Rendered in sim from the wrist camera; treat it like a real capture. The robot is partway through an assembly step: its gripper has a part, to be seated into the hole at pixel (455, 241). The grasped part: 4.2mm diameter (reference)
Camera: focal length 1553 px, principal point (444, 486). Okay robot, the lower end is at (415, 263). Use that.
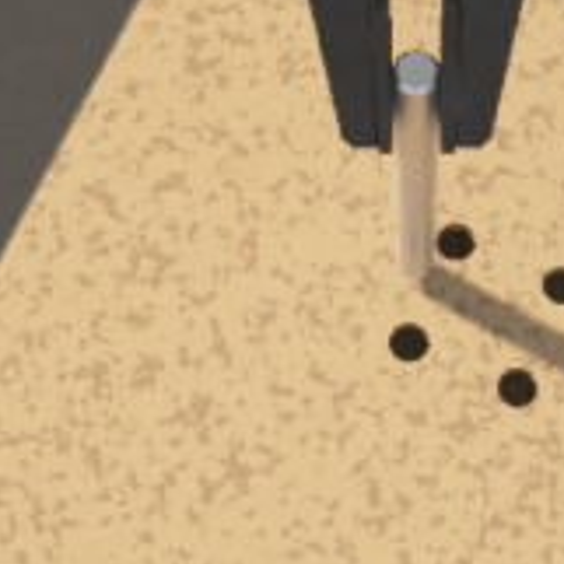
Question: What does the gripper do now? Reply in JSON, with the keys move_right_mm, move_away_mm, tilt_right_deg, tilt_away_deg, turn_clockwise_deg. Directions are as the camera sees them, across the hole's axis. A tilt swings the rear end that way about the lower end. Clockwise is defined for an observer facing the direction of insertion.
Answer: {"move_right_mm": 4.4, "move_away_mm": 3.6, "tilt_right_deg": 0, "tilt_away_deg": 0, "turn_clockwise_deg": 0}
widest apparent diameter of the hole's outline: 41 px
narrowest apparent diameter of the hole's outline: 38 px
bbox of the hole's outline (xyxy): [435, 222, 476, 261]
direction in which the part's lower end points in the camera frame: [-0.02, 0.24, 0.97]
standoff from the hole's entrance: 2.2 mm
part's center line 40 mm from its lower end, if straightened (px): (413, 83)
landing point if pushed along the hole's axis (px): (415, 270)
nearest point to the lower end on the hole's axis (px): (456, 234)
